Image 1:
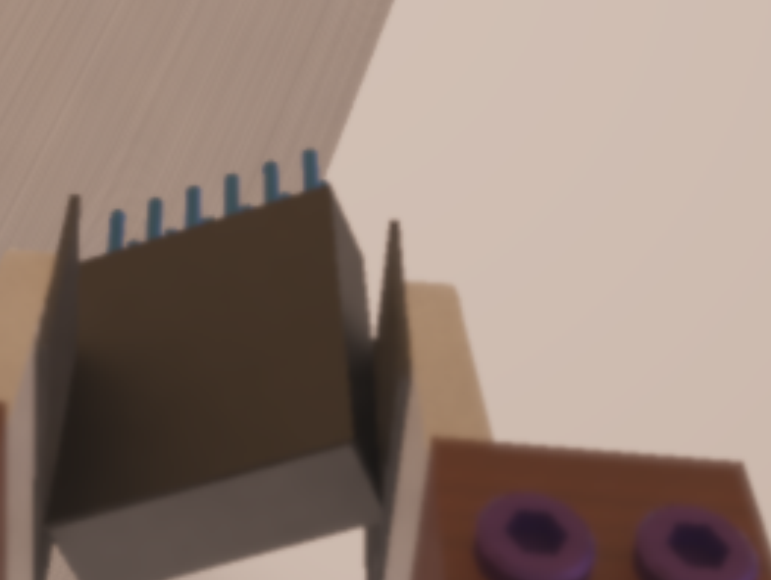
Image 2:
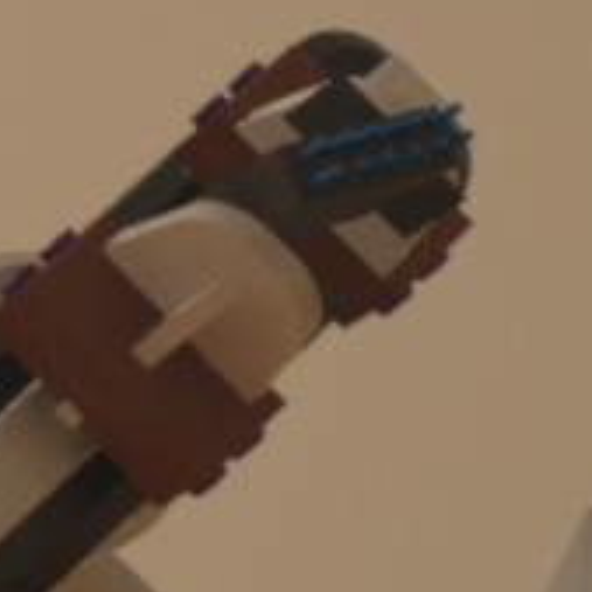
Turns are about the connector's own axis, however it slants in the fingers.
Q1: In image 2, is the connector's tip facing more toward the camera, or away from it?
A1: toward

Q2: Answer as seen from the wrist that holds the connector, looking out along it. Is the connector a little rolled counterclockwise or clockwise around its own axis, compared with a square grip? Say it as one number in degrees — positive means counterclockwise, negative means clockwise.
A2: 25

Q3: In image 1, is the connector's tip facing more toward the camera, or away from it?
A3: away

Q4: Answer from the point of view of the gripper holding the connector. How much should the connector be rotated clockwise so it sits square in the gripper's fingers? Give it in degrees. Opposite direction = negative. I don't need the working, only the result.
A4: 25
